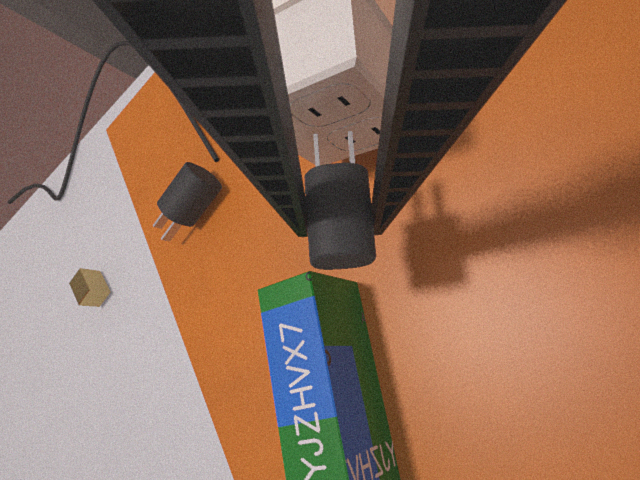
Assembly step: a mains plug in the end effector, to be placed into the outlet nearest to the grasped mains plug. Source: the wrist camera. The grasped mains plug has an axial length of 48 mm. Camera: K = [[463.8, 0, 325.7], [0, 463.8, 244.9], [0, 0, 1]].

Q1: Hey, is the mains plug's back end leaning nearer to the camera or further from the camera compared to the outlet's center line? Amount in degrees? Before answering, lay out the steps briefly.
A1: Leading end at (332, 135)
30 mm back along its center line: (339, 212)
If it were straight, that would be at (339, 212)
The difference has a component of 0.0 px further from the camera
At about 0.88 px/mm, that's 0.0 / 0.88 = 0.0 mm
Its back end leans asin(0.0 / 30) = 0° that way
Final answer: 0°

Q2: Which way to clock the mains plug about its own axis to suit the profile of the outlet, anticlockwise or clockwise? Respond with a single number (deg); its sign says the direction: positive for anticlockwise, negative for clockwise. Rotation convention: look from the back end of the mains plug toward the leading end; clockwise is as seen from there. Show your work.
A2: Across its leading end, its midline runs from (313, 137) to (351, 134)
Matched to the outlet, that would run from (316, 141) to (349, 130)
So it's rolled about 29° clockwise
Final answer: 29

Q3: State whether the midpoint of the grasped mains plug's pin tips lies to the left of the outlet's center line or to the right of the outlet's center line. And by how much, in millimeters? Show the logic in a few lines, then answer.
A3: Leading end at (332, 135), outlet at (329, 106)
Gap along the axis ≈ 11.6 mm
Pushed straight in, it lands at (330, 107)
Its miss has a component of 1.2 px to the right
Scale that way ≈ 2.66 px/mm
Offset = 1.2 / 2.66 = 0.5 mm
Final answer: 0.5 mm right

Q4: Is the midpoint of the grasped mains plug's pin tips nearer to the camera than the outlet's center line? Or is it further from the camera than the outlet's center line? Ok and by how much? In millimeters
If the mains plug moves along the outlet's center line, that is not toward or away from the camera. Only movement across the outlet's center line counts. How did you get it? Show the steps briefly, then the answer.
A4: Leading end at (332, 135), outlet at (329, 106)
Gap along the axis ≈ 11.6 mm
Pushed straight in, it lands at (330, 107)
Its miss has a component of 1.2 px further from the camera
Scale that way ≈ 1.41 px/mm
Offset = 1.2 / 1.41 = 0.9 mm
Final answer: 0.9 mm further
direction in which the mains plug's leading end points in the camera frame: [-0.07, -0.97, 0.24]
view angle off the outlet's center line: 59°
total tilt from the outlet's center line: 0°
